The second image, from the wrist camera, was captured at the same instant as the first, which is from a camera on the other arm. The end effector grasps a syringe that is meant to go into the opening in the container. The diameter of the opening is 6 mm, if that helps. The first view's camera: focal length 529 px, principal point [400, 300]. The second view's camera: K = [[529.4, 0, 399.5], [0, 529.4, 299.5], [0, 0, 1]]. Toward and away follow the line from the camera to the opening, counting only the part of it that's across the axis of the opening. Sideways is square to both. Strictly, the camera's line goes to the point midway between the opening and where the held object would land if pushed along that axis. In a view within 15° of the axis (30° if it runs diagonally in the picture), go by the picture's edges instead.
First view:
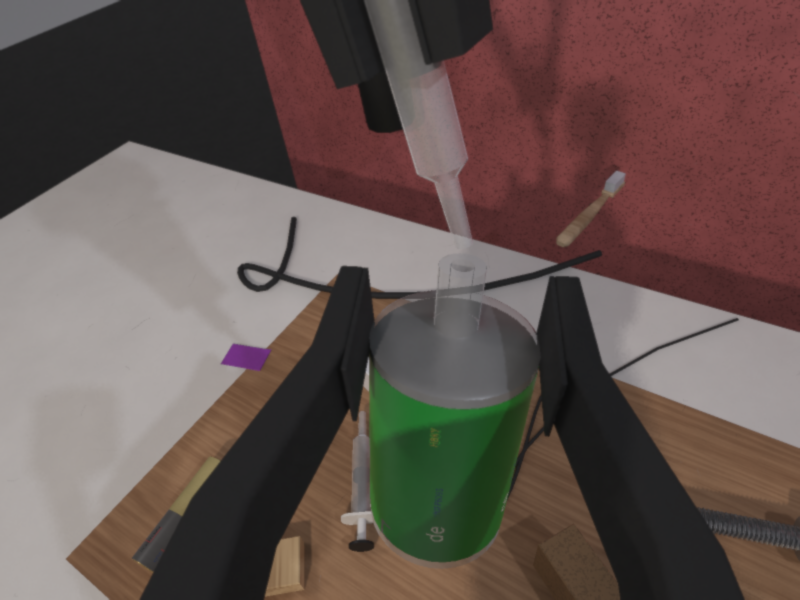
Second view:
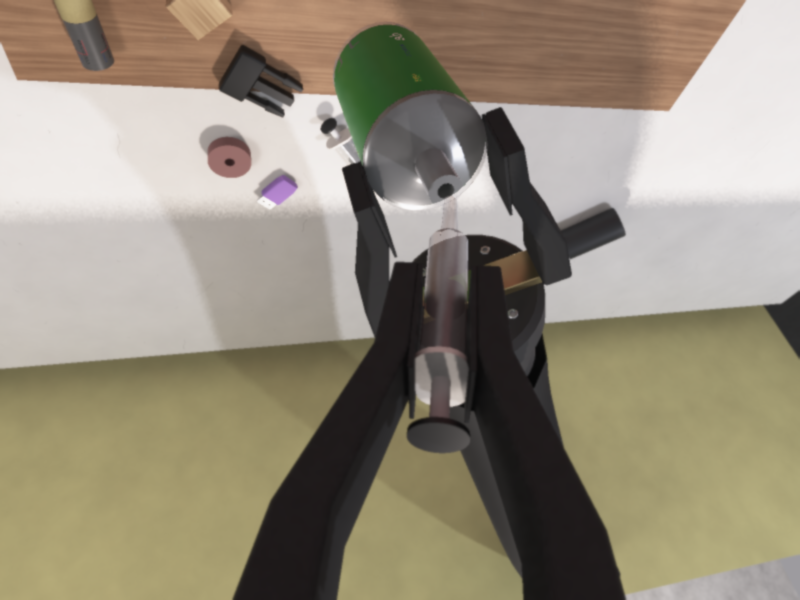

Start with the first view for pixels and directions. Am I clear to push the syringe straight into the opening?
No. Swing the syringe's back end 19.4° right, pivoting on its tip. Then push it straight in.
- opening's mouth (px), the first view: [462, 265]
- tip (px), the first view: [464, 244]
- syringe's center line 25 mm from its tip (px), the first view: [436, 144]
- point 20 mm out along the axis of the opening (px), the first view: [471, 189]
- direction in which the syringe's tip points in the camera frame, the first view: [0.30, 0.81, 0.50]
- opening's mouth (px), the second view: [445, 190]
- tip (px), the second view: [450, 201]
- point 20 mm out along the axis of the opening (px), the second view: [464, 225]
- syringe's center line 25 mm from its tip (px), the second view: [447, 253]
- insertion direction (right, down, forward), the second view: [-0.23, -0.68, 0.70]
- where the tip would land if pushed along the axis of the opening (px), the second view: [445, 191]
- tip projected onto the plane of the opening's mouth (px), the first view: [461, 265]
